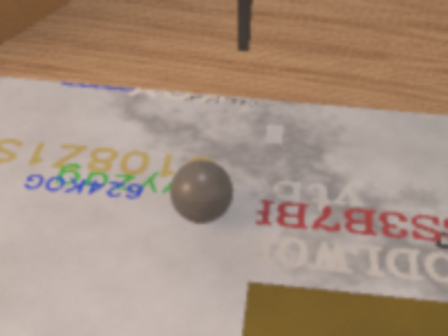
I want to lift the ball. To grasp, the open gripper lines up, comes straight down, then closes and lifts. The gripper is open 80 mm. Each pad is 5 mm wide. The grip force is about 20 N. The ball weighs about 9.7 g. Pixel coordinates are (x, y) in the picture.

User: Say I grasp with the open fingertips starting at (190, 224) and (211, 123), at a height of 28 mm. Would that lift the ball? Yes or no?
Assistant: No
